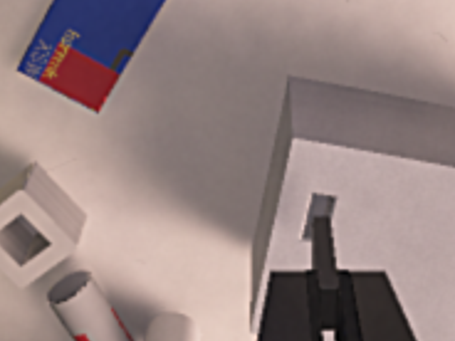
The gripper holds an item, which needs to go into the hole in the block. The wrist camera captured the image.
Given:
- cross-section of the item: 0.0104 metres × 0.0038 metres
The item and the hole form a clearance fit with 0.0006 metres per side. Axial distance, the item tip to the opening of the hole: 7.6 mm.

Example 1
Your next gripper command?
Turn the item 10.6° clockwise, as seen from its back end. Then push it straight in.
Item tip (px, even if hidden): (320, 236)
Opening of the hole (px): (318, 218)
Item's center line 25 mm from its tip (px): (327, 303)
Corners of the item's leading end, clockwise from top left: (314, 217), (327, 217), (326, 254), (313, 254)
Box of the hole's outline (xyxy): [301, 193, 334, 242]
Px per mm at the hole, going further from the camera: 3.9
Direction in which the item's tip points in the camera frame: [0.00, -0.55, 0.84]
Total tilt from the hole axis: 0.0°
